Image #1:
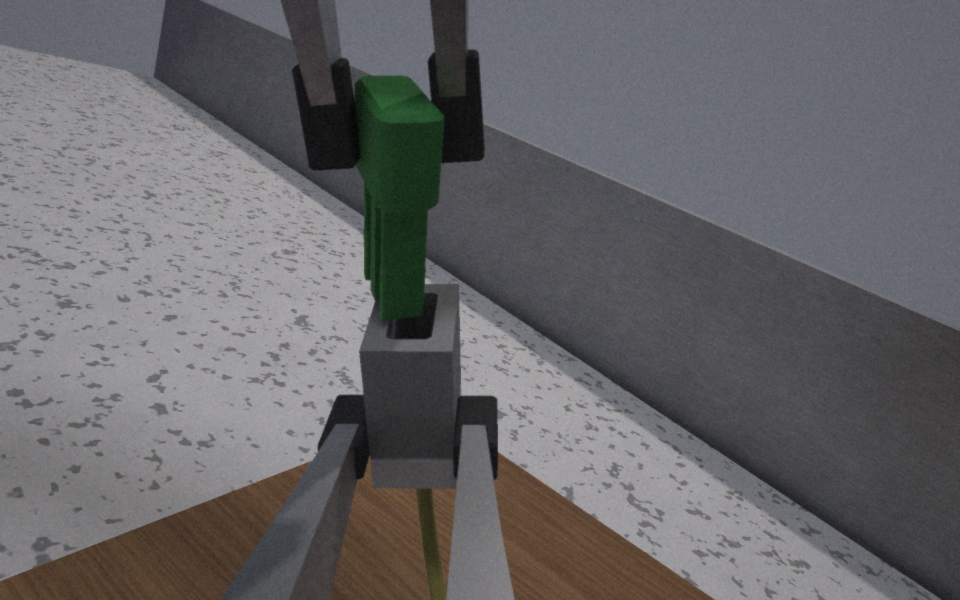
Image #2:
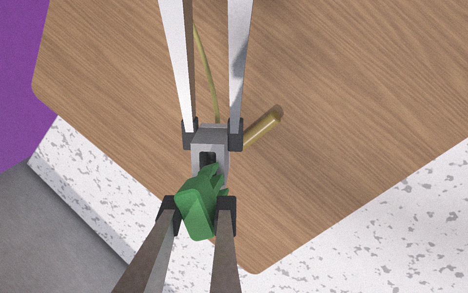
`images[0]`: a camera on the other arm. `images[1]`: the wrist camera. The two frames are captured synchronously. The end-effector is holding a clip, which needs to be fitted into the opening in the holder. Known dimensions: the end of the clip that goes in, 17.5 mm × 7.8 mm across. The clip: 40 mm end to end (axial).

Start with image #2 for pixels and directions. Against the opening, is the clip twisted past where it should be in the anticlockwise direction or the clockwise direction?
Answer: anticlockwise

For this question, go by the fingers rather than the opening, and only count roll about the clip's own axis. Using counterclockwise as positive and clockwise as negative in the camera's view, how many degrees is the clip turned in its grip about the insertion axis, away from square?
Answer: +21°

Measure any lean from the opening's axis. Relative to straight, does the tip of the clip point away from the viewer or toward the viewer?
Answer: away

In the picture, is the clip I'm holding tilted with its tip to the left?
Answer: No

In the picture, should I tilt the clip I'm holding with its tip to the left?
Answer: Yes

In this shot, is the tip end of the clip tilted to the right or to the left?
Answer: It's tilted to the right.

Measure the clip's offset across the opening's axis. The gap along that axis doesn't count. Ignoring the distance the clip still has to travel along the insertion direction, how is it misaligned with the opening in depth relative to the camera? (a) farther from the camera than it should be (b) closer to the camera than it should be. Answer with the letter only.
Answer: a

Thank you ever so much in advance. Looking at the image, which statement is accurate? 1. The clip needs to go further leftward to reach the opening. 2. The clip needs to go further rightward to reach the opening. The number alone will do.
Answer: 1

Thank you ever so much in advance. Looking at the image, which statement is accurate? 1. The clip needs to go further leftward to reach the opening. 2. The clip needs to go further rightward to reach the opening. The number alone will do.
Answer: 1
